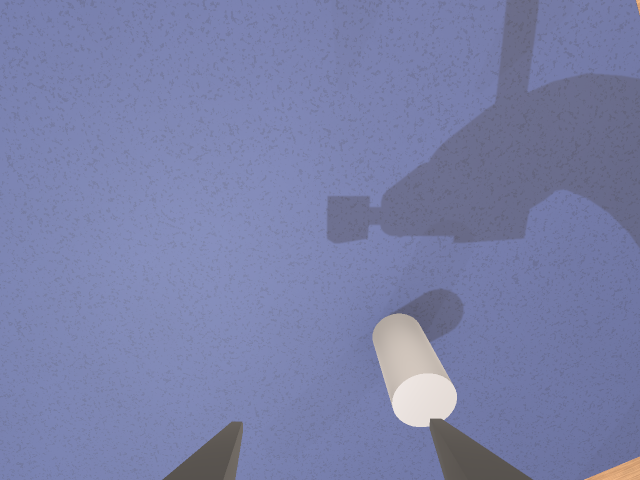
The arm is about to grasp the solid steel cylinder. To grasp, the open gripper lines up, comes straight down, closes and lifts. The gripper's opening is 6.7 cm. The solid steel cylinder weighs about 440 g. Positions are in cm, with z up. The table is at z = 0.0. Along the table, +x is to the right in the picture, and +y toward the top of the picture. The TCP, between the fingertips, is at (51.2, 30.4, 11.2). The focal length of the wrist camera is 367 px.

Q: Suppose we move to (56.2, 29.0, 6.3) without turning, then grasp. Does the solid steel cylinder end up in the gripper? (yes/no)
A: no
